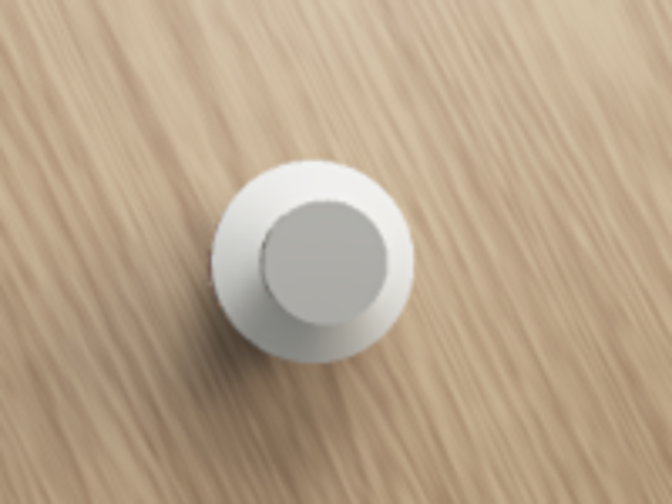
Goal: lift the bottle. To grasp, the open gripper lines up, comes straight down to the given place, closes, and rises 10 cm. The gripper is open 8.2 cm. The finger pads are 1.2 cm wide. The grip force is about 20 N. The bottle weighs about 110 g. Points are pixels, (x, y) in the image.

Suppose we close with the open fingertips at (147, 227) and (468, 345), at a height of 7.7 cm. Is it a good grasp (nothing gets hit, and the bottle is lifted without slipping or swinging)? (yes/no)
yes
